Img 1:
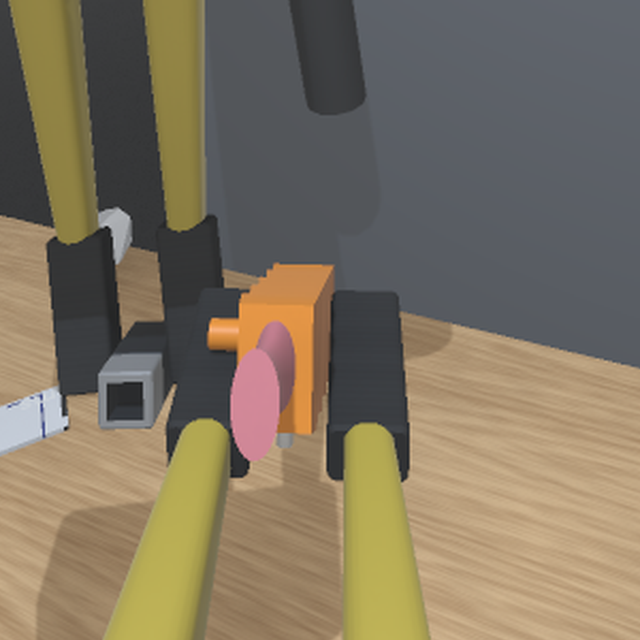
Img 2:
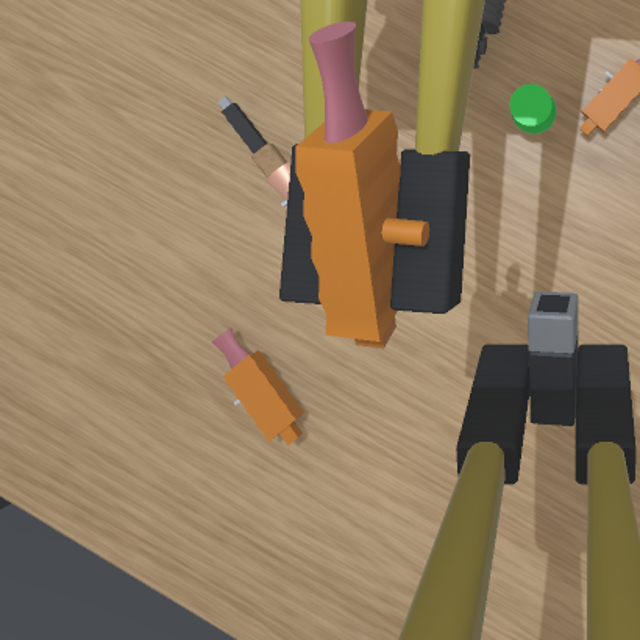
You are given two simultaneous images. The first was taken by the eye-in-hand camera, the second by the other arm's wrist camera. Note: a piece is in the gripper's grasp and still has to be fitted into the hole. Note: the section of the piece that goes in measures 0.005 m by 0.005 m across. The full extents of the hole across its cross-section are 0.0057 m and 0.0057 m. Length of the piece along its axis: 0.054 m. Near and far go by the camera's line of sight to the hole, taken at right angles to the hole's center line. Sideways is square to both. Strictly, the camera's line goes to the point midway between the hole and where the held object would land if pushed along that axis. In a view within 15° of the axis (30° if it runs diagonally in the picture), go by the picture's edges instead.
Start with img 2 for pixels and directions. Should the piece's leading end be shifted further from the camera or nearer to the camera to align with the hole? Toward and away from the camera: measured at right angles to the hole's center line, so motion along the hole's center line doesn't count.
further

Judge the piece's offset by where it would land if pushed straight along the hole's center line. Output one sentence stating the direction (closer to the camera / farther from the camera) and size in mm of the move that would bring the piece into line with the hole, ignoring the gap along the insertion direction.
Move it 5 mm farther from the camera.

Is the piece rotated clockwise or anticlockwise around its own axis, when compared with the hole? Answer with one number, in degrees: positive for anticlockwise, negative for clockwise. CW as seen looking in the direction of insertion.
-2

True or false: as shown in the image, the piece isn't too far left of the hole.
False

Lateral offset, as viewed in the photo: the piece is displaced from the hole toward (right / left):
Left

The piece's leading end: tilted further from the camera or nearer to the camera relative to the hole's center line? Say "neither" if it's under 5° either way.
further

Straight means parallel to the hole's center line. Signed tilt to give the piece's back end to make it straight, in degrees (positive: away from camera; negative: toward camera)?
+9°
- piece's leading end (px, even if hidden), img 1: [306, 308]
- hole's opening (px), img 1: [125, 401]
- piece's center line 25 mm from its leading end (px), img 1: [289, 340]
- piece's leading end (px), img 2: [376, 336]
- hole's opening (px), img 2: [553, 303]
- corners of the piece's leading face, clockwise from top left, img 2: [369, 324], [396, 327], [384, 349], [355, 345]
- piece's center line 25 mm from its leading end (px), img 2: [358, 212]
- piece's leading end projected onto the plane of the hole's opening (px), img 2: [376, 339]
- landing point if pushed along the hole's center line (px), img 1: [307, 306]
